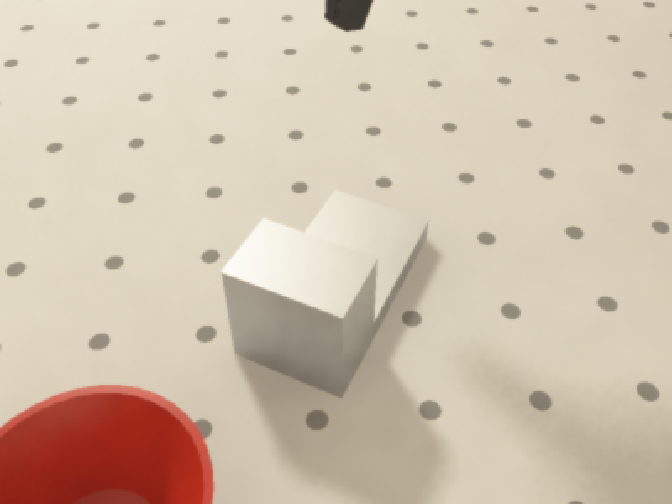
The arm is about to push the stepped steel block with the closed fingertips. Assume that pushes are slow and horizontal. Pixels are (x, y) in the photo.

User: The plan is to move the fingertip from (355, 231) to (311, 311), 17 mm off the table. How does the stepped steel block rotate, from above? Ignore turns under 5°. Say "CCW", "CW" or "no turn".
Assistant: no turn
